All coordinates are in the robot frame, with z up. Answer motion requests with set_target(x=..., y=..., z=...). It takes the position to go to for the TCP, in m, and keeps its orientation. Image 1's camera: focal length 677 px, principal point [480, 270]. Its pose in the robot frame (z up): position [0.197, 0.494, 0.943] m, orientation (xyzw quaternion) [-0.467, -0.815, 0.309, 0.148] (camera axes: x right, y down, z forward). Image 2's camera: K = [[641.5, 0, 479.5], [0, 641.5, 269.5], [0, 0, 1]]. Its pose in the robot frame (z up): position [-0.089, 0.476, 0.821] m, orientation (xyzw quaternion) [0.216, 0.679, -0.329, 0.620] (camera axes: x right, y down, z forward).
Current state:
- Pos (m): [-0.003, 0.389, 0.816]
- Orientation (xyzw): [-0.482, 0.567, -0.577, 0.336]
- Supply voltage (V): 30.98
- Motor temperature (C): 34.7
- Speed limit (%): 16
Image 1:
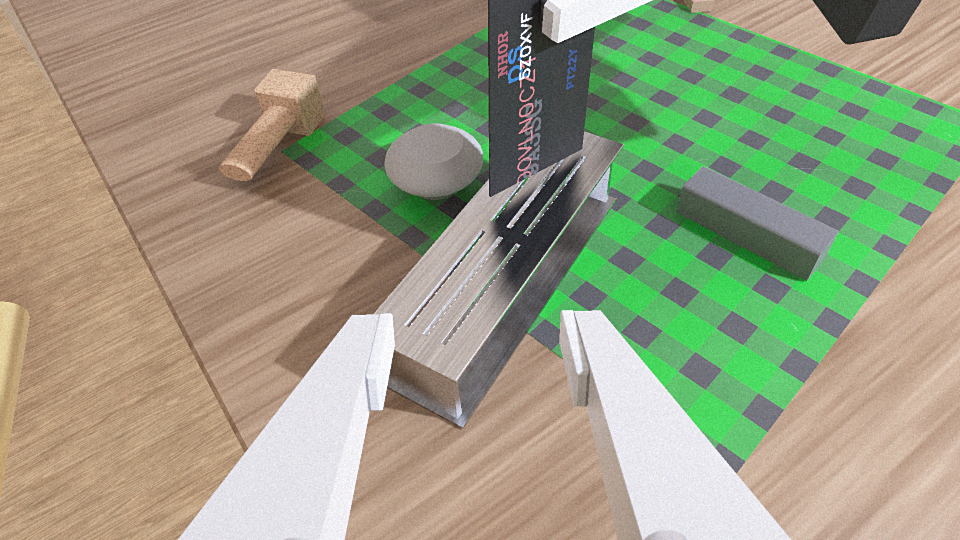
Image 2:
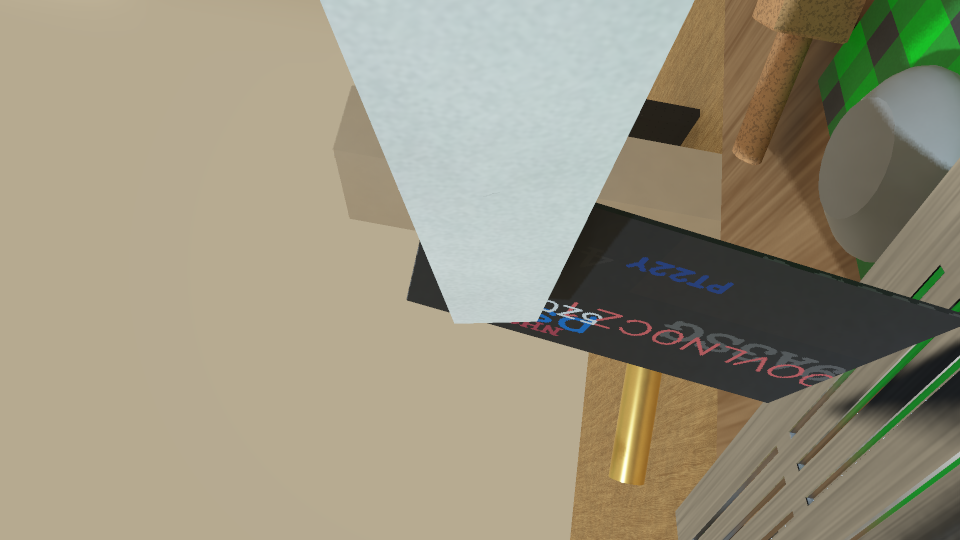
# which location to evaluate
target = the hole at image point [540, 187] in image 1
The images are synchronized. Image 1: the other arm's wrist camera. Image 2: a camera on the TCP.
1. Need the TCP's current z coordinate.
0.816
